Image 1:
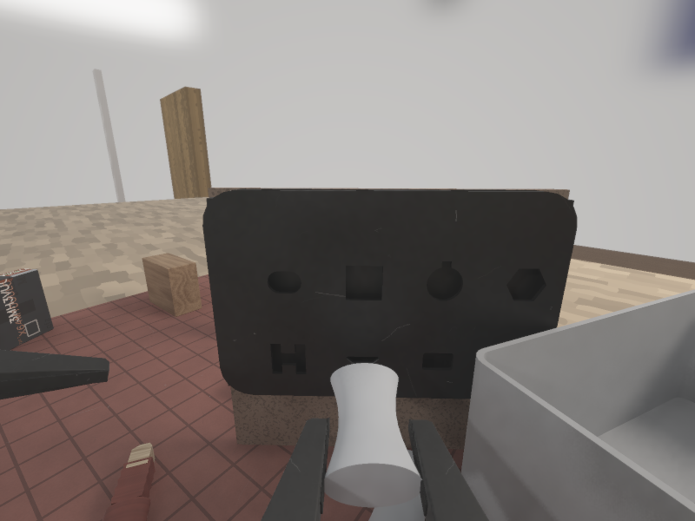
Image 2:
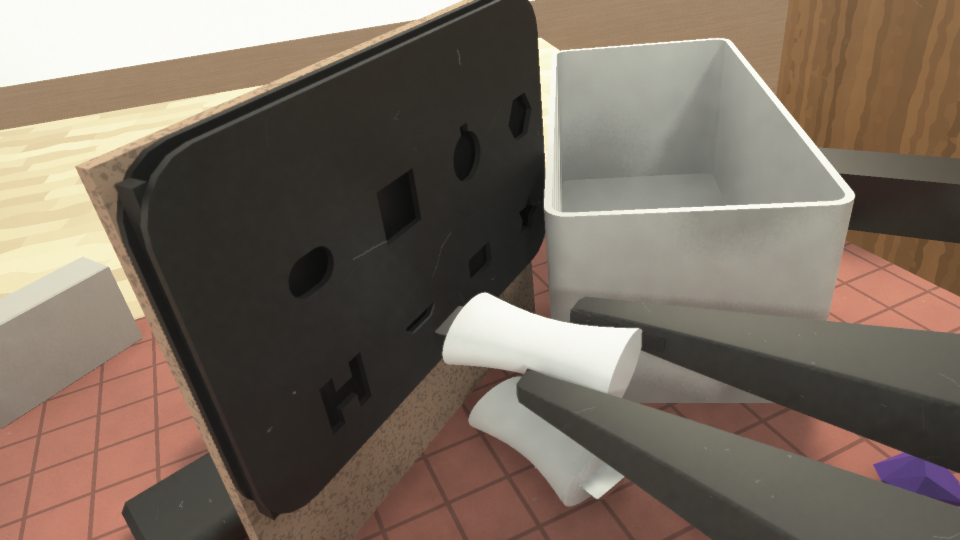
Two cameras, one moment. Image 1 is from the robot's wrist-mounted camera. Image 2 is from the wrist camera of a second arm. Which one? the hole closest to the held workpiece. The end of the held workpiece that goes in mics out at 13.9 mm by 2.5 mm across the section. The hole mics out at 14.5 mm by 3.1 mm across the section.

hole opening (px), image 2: (421, 319)
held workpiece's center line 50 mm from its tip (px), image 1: (372, 473)
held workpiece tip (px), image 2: (447, 321)
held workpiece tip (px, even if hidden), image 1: (363, 369)
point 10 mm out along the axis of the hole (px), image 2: (449, 327)
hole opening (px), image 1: (362, 360)
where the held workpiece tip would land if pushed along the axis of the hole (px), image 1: (363, 357)
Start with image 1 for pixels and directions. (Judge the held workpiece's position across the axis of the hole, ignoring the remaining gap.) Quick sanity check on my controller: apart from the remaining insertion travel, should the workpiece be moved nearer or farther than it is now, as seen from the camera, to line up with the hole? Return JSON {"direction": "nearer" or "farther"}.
{"direction": "farther"}
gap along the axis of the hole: 9.5 mm
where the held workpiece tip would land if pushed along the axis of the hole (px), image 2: (421, 314)
